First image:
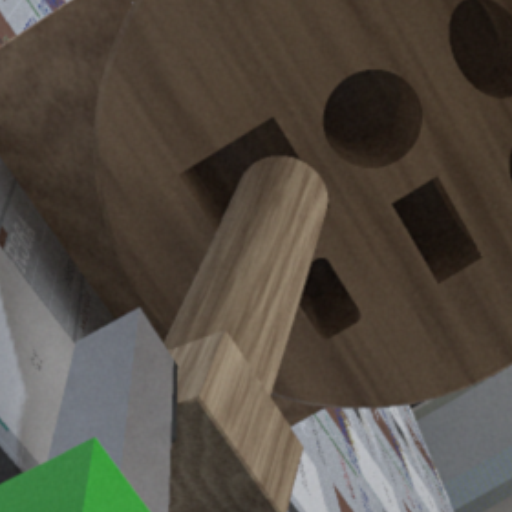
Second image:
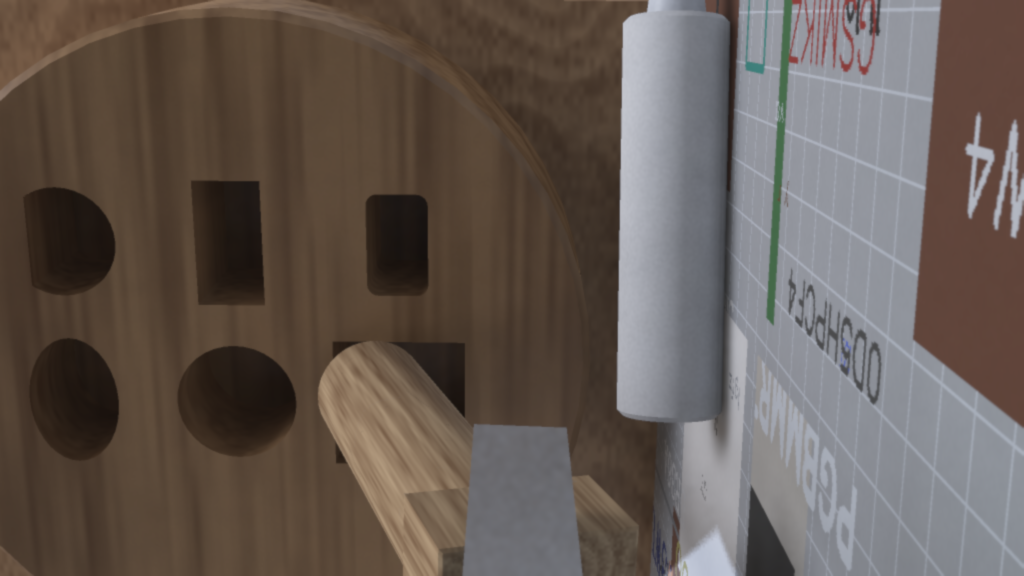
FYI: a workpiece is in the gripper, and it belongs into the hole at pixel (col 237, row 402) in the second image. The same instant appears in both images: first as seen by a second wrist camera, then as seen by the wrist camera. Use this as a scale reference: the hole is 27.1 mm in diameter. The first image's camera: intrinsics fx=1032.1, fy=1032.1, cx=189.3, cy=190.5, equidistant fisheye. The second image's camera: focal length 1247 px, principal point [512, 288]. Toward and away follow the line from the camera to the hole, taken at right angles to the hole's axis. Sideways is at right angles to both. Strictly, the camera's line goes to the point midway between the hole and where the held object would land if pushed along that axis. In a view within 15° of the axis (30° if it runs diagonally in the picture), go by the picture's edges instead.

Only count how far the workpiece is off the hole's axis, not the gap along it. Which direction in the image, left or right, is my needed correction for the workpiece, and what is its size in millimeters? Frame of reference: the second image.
Left, 27 mm
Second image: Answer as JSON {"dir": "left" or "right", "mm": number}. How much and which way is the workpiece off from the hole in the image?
{"dir": "right", "mm": 27}
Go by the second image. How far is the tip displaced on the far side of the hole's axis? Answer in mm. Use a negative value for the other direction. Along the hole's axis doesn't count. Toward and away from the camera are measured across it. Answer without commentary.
-16
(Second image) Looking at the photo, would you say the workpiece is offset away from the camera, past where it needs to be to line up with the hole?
No
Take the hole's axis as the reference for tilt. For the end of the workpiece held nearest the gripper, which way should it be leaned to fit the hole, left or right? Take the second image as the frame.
left
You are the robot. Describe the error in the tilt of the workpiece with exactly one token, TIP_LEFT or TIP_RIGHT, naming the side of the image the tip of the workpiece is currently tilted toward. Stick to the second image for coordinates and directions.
TIP_LEFT
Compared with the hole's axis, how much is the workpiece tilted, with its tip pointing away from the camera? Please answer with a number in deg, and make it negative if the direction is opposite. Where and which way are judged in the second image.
+10
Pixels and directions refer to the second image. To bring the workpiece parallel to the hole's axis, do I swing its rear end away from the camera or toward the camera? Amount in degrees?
10 degrees away
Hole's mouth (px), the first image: [373, 119]
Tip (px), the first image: [283, 196]
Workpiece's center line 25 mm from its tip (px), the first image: [264, 244]
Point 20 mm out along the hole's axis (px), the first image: [386, 136]
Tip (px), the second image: [371, 392]
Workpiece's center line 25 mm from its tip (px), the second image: [397, 431]
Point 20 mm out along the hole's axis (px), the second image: [217, 436]
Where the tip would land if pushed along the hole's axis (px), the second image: [373, 386]
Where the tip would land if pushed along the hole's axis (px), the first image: [281, 192]
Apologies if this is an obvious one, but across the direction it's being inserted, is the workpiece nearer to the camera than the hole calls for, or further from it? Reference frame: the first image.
further
